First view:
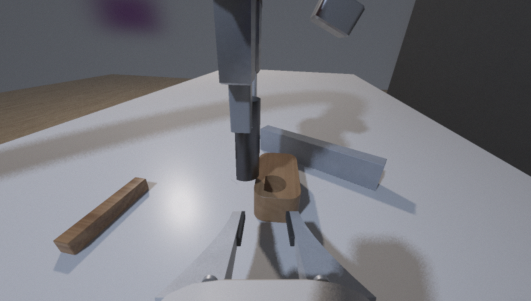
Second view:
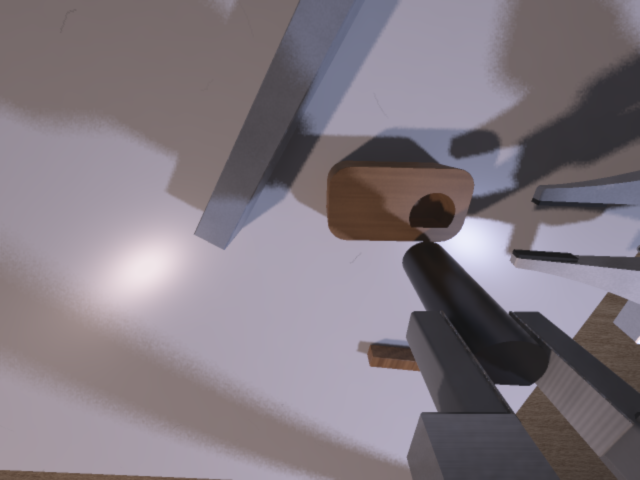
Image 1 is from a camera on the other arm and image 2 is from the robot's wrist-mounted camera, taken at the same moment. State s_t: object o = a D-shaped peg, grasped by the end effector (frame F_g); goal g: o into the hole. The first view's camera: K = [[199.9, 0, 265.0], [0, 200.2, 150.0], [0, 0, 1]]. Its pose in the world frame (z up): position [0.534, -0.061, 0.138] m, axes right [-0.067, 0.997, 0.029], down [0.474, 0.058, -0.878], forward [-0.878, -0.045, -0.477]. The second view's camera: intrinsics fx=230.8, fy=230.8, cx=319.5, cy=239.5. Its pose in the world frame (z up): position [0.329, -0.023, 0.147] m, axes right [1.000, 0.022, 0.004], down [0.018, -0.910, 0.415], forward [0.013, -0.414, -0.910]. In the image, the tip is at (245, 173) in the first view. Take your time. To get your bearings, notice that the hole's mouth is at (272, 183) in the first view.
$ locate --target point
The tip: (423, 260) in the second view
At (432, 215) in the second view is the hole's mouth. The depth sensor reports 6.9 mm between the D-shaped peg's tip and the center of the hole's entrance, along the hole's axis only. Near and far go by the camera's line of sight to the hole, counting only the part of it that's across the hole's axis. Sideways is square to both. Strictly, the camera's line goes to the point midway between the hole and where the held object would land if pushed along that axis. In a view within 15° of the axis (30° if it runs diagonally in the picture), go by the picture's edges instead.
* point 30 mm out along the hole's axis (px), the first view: (274, 154)
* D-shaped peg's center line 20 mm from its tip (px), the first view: (245, 153)
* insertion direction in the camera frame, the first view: [-0.03, 0.88, 0.48]
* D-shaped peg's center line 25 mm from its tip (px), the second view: (443, 287)
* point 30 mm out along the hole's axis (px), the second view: (463, 237)
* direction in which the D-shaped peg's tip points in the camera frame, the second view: [0.05, -0.41, 0.91]
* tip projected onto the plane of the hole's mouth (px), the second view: (419, 254)
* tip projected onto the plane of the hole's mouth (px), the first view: (246, 180)
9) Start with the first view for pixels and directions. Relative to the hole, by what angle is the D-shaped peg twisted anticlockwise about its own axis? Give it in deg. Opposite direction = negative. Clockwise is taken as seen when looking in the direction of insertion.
+1
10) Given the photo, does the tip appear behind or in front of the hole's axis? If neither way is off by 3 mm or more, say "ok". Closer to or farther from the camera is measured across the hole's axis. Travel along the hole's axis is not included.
behind
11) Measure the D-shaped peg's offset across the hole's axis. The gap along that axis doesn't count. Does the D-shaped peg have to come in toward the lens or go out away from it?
in
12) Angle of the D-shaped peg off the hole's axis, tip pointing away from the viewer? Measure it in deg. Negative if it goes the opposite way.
-3
